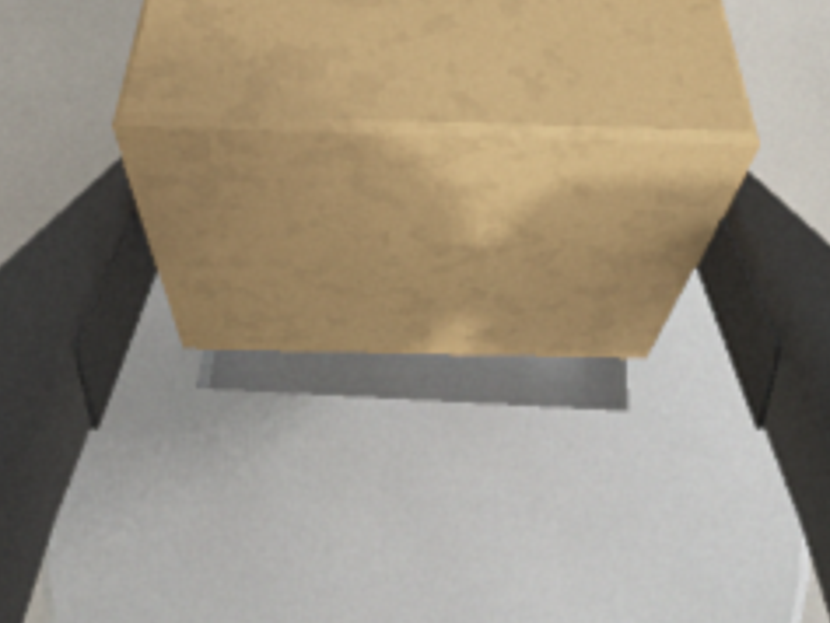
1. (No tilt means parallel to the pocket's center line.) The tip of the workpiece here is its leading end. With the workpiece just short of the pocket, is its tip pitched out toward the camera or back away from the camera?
Out toward the camera
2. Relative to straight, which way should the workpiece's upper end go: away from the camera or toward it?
Its upper end should go toward the camera.
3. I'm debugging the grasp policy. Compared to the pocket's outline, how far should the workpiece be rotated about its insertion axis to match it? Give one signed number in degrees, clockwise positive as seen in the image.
3°
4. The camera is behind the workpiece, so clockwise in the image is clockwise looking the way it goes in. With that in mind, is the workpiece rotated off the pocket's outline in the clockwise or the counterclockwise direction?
It's rotated off in the counterclockwise direction.
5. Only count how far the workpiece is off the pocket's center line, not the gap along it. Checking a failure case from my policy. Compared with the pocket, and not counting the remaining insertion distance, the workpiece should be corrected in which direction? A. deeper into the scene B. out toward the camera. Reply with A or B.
B
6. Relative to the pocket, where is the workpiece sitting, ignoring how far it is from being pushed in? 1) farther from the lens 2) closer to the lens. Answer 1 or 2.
1
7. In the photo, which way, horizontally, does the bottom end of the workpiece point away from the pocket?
Left
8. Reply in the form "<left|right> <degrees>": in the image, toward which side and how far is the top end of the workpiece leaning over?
right 4
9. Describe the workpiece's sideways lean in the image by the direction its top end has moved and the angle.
Right, 4°
